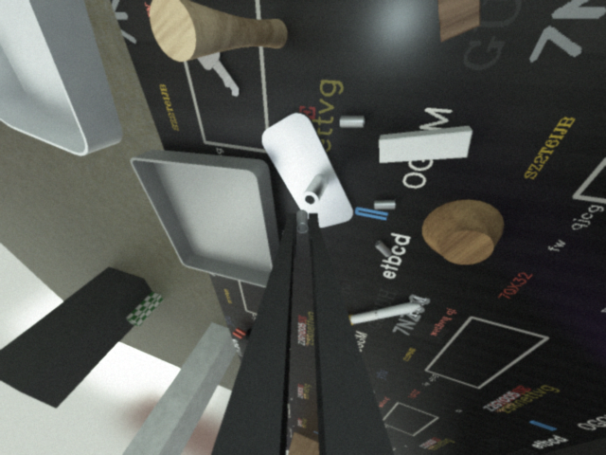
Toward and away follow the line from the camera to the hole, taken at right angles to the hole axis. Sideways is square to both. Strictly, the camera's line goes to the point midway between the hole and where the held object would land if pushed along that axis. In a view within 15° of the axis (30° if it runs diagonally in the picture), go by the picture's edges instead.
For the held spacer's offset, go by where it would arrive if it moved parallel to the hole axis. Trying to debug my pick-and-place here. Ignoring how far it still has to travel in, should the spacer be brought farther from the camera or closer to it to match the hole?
Farther

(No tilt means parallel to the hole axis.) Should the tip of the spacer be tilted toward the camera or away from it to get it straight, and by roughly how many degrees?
Toward the camera, 11°

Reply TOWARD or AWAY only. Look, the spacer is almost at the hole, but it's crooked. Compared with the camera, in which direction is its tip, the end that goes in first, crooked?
AWAY

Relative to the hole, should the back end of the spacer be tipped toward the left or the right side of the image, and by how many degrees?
Toward the left side, 15 degrees

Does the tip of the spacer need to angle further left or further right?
Further right
